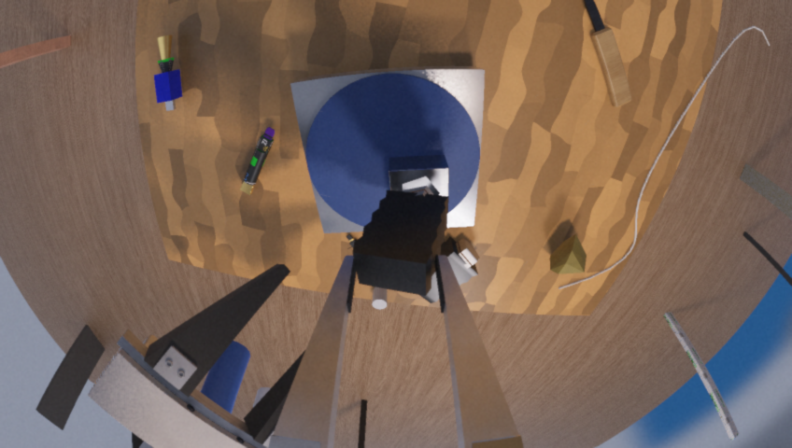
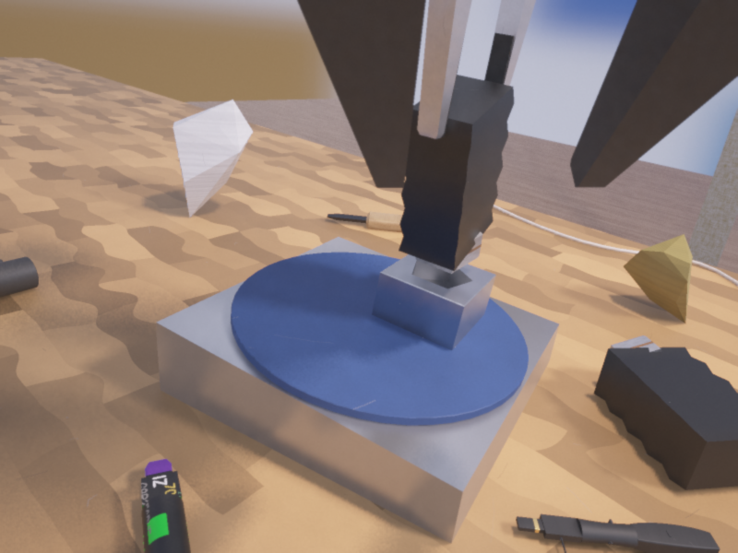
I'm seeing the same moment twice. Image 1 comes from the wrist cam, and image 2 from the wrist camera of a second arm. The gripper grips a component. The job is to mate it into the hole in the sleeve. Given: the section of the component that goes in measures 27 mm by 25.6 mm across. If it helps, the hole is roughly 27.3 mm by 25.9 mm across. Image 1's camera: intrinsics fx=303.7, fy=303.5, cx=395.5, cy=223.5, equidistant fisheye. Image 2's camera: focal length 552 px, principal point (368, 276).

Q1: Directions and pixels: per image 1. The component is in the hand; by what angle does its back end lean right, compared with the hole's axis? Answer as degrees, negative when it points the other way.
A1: -16
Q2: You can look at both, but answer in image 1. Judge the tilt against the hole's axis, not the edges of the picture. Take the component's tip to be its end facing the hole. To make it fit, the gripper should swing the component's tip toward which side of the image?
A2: Left
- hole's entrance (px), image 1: (419, 194)
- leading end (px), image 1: (420, 201)
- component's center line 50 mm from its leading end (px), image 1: (400, 250)
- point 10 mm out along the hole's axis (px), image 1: (420, 202)
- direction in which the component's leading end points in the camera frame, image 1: [0.28, -0.58, 0.76]
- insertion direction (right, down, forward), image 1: [0.00, -0.61, 0.80]
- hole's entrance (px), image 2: (440, 273)
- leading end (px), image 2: (445, 253)
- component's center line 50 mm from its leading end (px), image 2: (457, 146)
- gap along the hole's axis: 9 mm
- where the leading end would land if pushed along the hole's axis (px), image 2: (440, 273)
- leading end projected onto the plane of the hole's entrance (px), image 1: (419, 194)
